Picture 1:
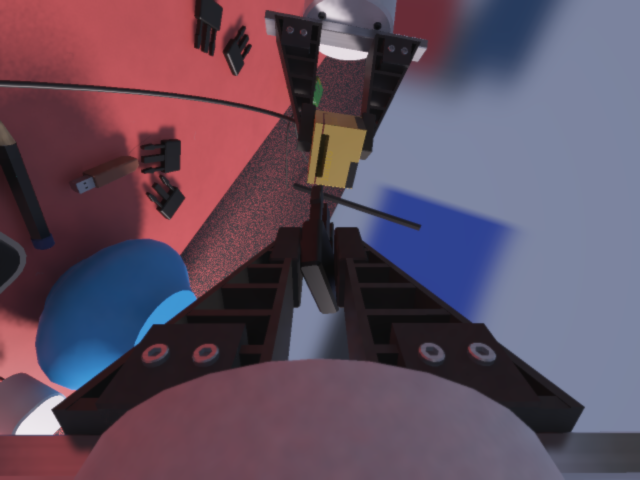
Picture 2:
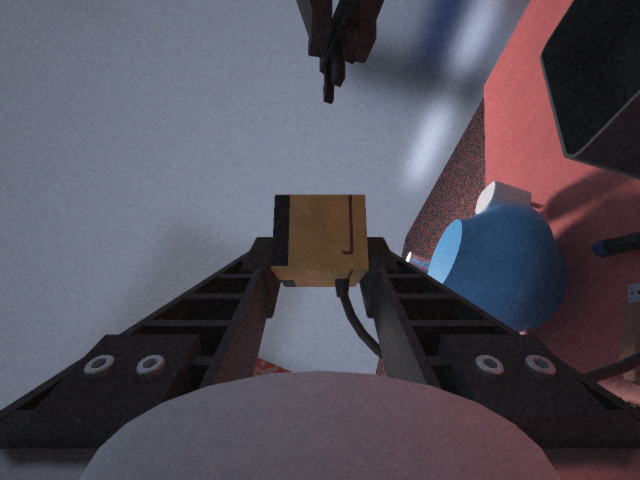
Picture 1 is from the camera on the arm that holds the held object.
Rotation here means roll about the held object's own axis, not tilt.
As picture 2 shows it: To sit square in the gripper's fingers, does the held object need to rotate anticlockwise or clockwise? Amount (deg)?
anticlockwise, 14 degrees
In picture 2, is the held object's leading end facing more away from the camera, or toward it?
toward
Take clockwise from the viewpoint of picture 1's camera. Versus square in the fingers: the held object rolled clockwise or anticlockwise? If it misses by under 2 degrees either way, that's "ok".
anticlockwise
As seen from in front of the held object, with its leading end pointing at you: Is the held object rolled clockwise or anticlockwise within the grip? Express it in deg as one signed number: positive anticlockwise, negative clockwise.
-14
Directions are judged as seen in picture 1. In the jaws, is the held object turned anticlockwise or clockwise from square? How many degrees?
anticlockwise, 14 degrees
